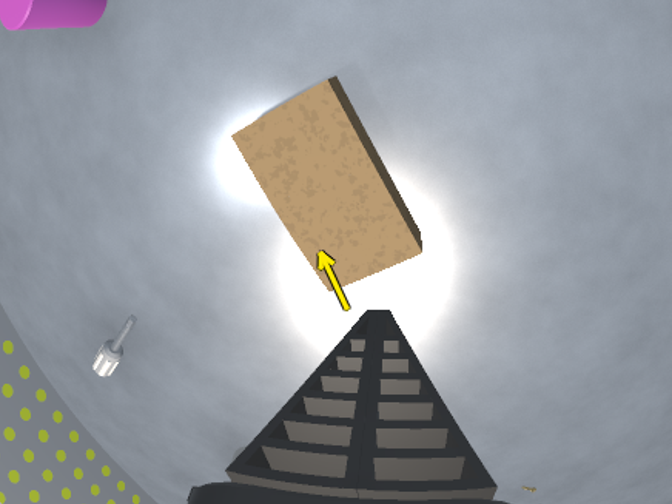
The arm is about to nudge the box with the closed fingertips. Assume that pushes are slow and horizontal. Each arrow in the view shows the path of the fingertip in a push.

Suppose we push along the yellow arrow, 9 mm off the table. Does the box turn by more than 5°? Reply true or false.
true
